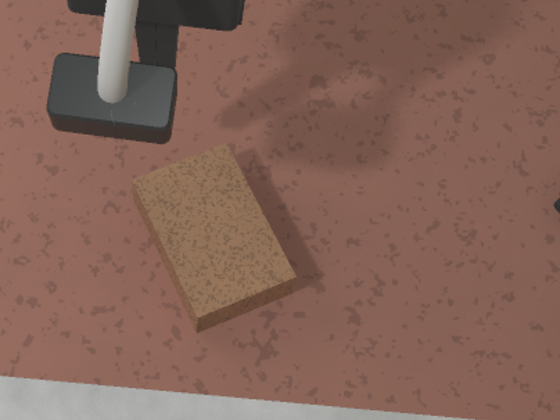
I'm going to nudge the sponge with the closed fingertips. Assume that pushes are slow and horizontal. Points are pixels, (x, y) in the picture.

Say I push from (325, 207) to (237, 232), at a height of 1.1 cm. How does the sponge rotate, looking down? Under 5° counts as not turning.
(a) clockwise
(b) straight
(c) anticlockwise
b
